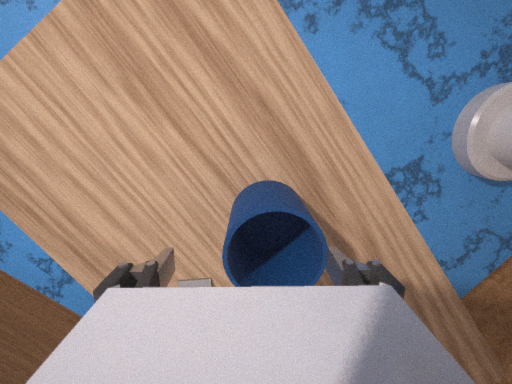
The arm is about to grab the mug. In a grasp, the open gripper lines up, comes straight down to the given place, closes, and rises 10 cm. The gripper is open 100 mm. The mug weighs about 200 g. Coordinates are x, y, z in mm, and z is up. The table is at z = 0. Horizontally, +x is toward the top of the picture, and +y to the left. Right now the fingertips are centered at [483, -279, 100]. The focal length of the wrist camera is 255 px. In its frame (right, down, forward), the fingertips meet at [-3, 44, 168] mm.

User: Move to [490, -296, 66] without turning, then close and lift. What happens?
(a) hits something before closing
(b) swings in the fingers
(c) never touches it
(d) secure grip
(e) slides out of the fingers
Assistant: d

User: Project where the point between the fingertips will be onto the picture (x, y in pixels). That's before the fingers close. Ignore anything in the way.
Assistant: [272, 229]

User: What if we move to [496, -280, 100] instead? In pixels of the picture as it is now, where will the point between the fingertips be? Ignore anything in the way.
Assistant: [252, 241]

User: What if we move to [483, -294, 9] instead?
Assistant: [266, 211]

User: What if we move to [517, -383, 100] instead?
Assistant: [414, 209]

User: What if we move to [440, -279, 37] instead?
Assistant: [251, 266]
